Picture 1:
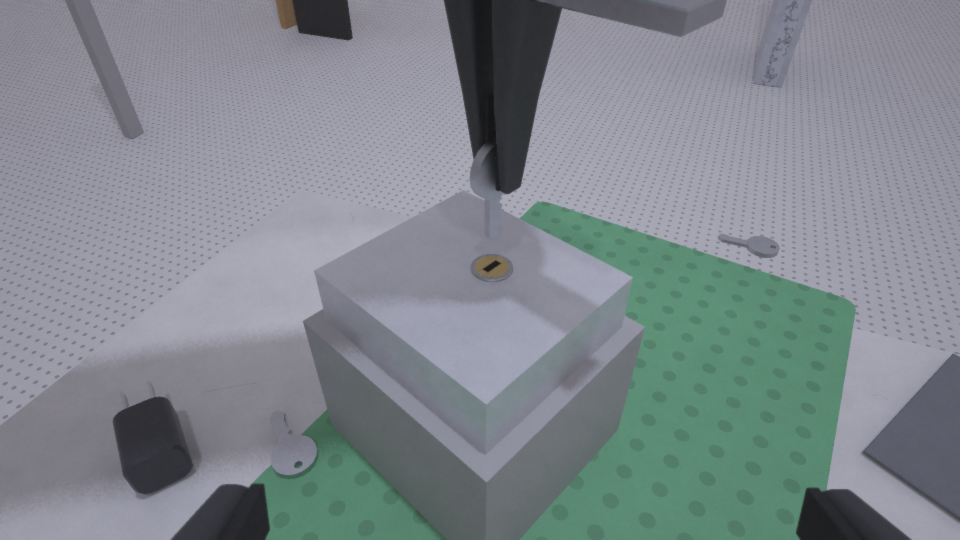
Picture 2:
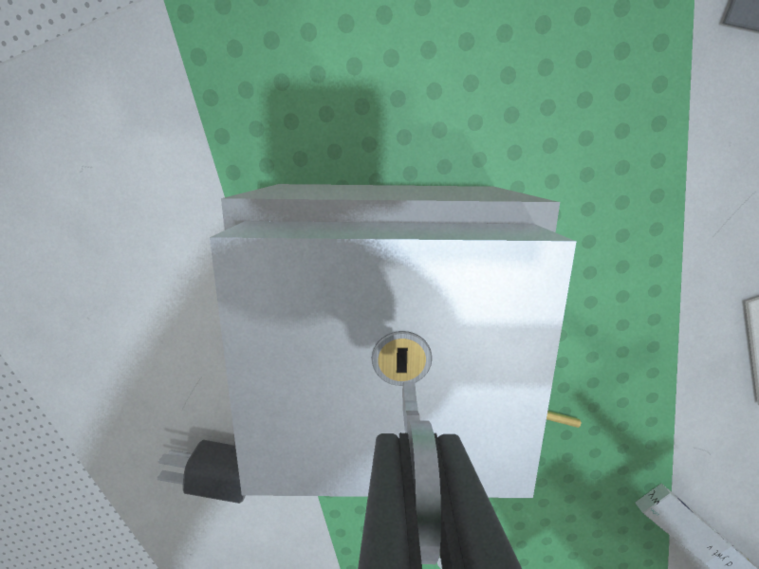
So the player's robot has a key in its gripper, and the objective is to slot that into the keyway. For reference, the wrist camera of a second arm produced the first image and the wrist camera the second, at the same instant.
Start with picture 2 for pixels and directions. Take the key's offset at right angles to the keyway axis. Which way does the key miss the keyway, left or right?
right
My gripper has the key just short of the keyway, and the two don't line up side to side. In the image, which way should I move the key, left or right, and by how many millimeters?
Left, 0.7 mm
